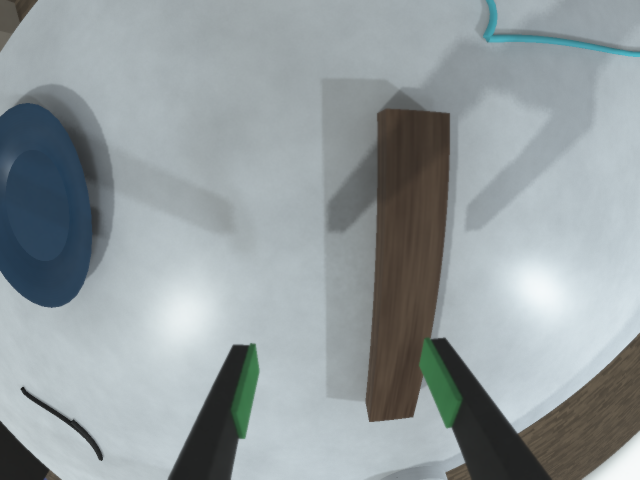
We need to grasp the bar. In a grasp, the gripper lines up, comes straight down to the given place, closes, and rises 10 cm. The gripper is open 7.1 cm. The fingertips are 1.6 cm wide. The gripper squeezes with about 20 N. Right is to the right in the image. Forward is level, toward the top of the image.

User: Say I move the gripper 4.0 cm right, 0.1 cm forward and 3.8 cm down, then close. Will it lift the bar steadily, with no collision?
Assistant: No
